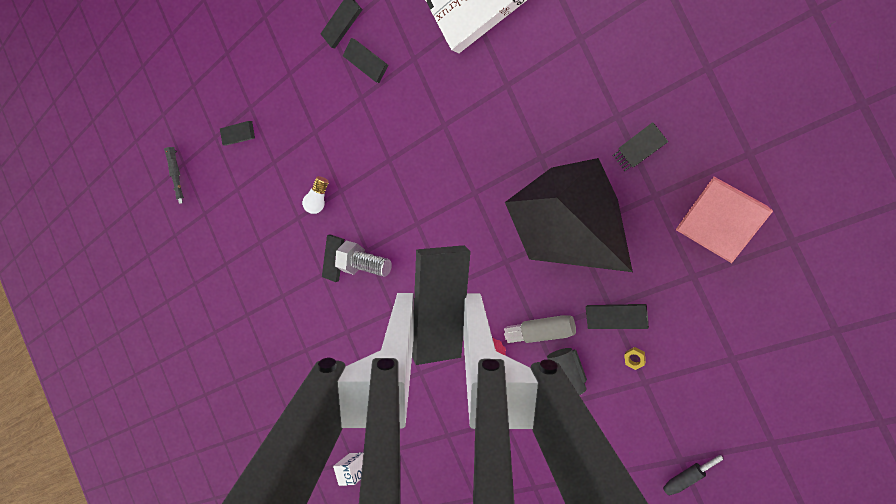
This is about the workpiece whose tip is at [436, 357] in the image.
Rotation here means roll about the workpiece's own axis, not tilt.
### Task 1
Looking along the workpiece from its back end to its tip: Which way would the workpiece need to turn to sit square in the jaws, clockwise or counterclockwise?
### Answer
clockwise
